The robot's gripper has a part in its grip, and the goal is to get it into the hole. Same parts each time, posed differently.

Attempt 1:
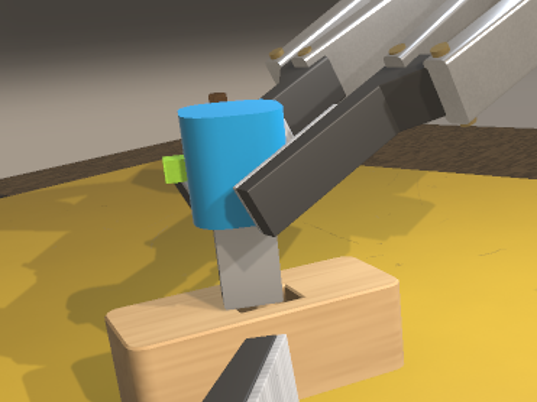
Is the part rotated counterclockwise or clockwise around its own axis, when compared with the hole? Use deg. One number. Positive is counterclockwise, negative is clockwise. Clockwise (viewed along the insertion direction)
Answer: -15

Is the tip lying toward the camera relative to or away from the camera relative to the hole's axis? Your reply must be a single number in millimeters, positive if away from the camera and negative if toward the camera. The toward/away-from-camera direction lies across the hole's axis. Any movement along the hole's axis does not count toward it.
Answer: -1.0

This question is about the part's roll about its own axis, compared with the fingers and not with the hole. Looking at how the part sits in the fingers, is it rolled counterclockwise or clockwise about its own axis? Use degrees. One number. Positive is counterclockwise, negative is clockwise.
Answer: -25

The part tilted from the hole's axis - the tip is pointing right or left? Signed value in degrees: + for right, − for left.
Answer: -1

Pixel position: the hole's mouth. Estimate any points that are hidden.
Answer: [264, 298]

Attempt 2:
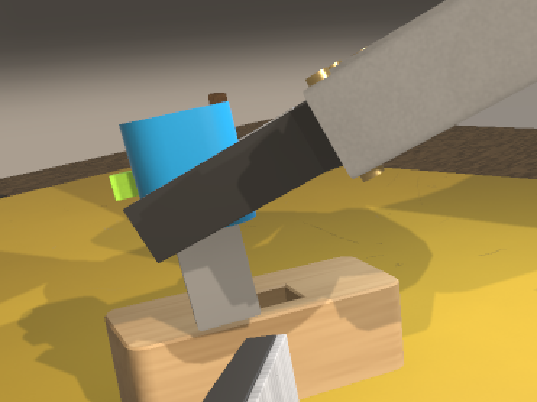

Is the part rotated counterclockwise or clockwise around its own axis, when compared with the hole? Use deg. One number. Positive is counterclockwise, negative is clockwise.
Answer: -11

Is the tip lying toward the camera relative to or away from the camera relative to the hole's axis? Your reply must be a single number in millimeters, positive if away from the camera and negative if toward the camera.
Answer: -17.6

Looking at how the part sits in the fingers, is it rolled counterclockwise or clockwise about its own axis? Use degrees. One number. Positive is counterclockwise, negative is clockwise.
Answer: 25

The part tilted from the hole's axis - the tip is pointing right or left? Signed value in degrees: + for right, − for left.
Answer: 7

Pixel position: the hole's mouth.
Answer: [264, 298]
